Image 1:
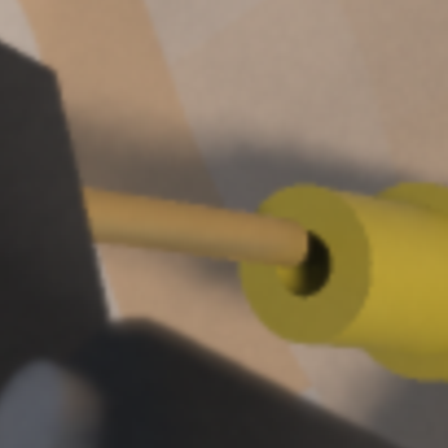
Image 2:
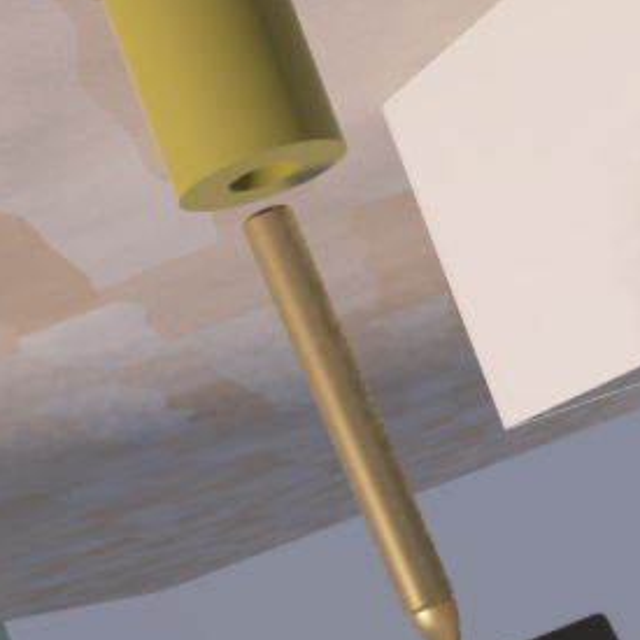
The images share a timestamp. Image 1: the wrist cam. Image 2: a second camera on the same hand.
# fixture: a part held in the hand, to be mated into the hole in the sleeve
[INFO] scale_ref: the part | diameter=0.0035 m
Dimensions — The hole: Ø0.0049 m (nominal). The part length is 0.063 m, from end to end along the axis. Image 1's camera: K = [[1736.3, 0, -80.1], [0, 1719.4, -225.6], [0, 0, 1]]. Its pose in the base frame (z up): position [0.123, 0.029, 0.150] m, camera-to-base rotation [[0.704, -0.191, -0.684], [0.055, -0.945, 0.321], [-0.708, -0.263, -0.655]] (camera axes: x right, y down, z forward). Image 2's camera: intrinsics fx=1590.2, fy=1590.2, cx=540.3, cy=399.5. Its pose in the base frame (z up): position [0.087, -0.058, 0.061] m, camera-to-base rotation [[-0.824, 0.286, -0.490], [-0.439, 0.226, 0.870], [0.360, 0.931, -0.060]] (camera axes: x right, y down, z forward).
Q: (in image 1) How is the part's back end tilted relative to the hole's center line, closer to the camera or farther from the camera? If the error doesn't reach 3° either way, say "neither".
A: neither
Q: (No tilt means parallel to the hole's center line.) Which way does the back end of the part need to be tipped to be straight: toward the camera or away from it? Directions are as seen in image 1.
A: The back end needs to be tipped toward the camera.
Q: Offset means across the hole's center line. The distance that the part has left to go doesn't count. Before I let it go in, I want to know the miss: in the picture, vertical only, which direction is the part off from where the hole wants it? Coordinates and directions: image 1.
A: Up
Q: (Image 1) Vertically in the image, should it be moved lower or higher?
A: Lower
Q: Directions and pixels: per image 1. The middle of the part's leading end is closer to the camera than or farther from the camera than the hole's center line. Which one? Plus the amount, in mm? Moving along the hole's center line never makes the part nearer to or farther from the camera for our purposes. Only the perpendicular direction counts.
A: closer, 0.1 mm
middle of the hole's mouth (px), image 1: (303, 263)
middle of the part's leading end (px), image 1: (291, 243)
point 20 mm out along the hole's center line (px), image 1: (136, 240)
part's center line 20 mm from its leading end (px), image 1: (112, 218)
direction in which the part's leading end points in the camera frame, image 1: [0.74, 0.26, 0.63]
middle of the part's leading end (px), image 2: (265, 213)
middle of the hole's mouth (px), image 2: (264, 176)
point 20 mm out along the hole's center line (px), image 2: (371, 460)
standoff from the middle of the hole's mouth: 2.1 mm
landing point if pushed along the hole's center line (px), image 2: (254, 184)
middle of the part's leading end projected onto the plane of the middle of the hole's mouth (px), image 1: (306, 245)
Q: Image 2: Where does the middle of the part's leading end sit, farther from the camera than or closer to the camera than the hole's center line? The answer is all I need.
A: farther
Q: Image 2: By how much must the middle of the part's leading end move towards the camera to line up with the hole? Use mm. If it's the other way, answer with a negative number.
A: 1.1
